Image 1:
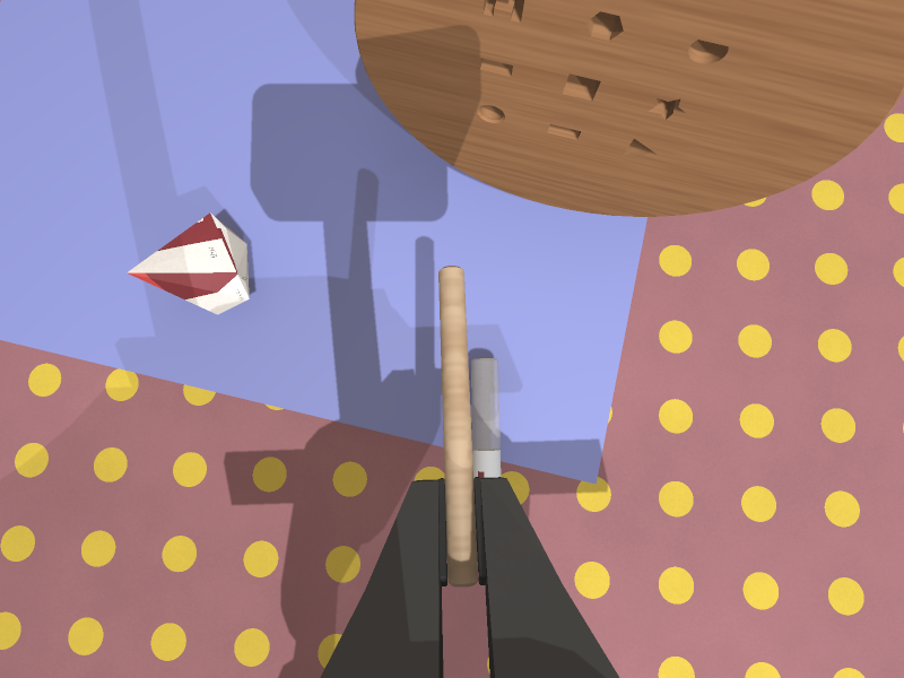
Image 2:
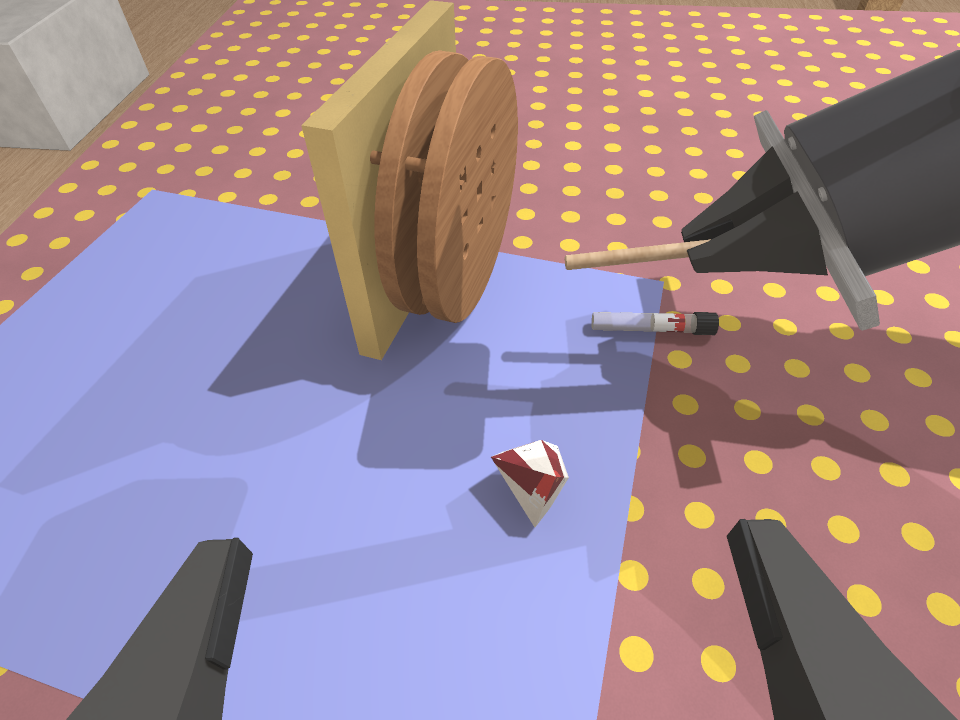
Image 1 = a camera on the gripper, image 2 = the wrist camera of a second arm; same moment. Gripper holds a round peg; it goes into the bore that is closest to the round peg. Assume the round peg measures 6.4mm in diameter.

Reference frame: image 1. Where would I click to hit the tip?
x=451, y=269

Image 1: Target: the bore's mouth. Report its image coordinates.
x=491, y=114

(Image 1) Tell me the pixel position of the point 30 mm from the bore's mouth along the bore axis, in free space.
x=462, y=218

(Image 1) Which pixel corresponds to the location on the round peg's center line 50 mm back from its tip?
x=459, y=478

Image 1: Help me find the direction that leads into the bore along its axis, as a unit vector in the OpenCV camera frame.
[0.26, -0.96, 0.13]

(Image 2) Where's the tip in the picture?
x=565, y=262

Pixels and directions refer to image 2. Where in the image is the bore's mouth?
x=466, y=251

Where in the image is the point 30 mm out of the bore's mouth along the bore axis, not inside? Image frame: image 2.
x=530, y=264

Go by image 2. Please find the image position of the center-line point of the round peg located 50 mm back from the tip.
x=684, y=250

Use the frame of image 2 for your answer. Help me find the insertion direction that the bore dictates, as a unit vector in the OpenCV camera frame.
[-0.95, -0.23, 0.22]

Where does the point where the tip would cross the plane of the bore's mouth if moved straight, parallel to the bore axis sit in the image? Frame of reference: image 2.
x=466, y=243

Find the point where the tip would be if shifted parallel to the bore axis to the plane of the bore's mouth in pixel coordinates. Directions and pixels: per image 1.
x=496, y=107

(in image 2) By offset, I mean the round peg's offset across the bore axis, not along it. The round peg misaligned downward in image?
No

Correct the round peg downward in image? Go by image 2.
Yes

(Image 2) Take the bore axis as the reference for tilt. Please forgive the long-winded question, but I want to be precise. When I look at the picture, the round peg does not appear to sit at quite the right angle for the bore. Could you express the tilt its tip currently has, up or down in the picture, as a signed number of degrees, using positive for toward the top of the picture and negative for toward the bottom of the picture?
-17°

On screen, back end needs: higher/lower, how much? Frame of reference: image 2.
Lower, 17°

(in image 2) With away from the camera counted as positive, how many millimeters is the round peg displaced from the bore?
-1.6 mm

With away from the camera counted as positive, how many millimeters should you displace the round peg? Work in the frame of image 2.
1.6 mm

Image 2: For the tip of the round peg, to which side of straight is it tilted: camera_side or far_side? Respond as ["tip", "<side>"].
["tip", "camera_side"]

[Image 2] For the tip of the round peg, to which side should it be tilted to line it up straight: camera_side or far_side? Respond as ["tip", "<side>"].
["tip", "far_side"]
